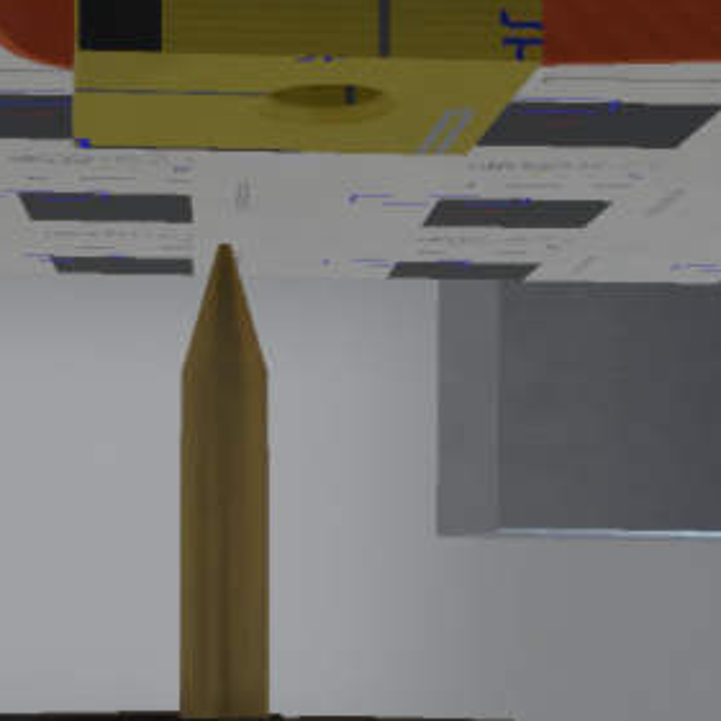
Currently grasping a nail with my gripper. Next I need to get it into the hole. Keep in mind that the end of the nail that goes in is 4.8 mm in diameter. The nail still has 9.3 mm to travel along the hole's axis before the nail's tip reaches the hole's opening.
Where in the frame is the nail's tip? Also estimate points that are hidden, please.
(224, 245)
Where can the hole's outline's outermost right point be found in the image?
(383, 104)
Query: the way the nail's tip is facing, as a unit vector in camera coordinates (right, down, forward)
[0.00, -0.99, 0.13]
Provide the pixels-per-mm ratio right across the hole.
17.2
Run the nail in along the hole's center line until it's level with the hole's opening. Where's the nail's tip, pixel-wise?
(224, 81)
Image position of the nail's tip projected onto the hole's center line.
(326, 262)
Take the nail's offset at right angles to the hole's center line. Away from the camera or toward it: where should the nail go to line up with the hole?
Away from it
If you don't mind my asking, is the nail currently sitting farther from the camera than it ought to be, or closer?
closer
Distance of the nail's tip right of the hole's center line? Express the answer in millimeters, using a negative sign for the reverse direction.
-6
